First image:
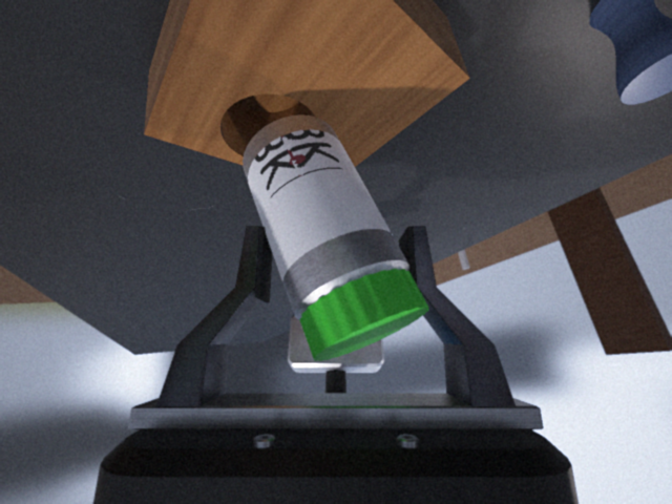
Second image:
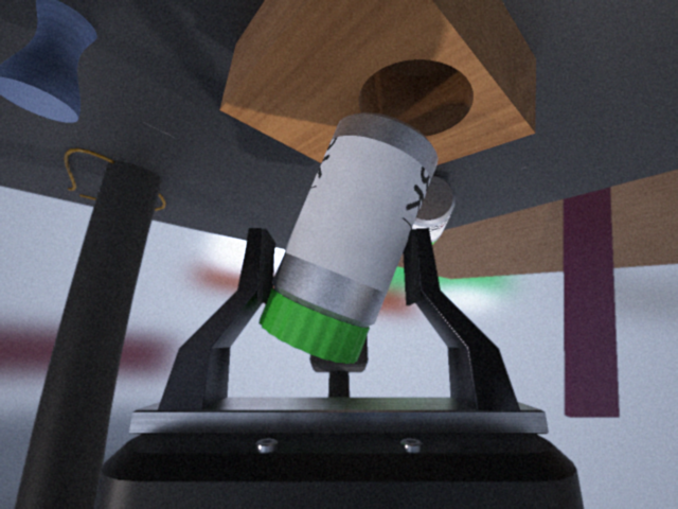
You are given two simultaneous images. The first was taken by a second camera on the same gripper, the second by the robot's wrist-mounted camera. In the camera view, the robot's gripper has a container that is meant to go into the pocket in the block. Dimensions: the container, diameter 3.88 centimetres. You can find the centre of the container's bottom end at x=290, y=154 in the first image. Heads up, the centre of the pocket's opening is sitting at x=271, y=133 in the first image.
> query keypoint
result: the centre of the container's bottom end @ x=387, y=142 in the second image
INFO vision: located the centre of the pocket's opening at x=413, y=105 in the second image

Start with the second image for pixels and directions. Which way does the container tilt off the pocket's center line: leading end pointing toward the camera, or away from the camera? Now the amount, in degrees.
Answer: 5° toward
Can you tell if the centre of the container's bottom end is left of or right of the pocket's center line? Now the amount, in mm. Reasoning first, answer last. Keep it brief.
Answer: Leading end at x=387, y=142, pocket at x=413, y=105
Gap along the axis ≈ 14.4 mm
Pushed straight in, it lands at x=392, y=108
Its miss has a component of 21.0 px left
Scale that way ≈ 2.72 px/mm
Offset = 21.0 / 2.72 = 7.7 mm
Final answer: 7.7 mm left
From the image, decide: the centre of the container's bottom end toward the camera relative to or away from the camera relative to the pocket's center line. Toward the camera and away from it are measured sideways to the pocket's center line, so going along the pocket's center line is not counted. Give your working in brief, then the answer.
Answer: The second image: leading end at x=387, y=142, pocket at x=413, y=105
The first image: leading end at x=290, y=154, pocket at x=271, y=133
Let g be the gap along the axis, d the offset away from the second image's camera, and s the offset to the right in the second image
s ≈ -7.7 mm
In the second image it looks 12.6 mm out along the axis: 0.79 g + 0.62 d + 0.02 s = 12.6
In the first image it looks 8.1 mm out along the axis: 0.75 g - 0.63 d + 0.17 s = 8.1
Solving: g = 14.4 mm, d = 2.2 mm
Final answer: away
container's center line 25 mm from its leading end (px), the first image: x=312, y=202
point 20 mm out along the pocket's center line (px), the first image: x=274, y=173
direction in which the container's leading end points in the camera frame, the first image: [-0.38, -0.83, 0.41]
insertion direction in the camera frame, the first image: [-0.14, -0.94, 0.33]
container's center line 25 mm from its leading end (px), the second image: x=362, y=204
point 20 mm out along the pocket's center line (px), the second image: x=408, y=154
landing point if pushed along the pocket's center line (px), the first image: x=287, y=125
